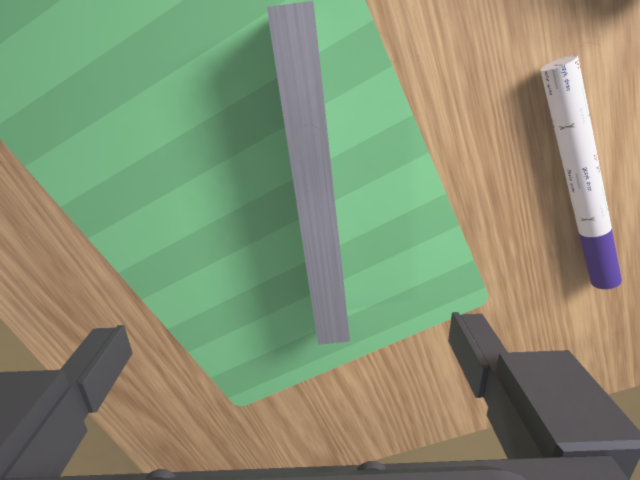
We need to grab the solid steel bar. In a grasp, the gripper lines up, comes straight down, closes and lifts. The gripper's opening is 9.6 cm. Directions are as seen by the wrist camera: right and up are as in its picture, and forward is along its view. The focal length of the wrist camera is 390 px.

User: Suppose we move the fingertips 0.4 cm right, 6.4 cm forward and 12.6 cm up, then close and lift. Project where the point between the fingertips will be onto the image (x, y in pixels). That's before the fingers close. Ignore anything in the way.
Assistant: (308, 27)

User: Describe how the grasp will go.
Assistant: It swings in the fingers, since they grip too far from its center of mass.
